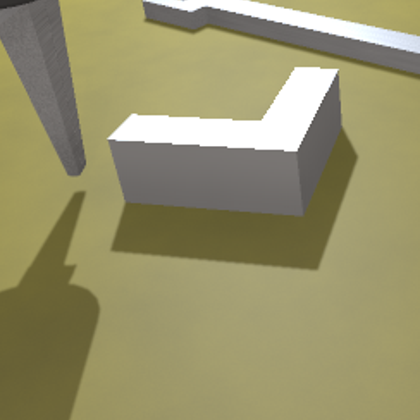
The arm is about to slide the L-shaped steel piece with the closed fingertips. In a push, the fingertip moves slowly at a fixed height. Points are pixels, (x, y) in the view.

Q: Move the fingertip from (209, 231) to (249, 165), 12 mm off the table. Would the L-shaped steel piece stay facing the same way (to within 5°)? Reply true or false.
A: true
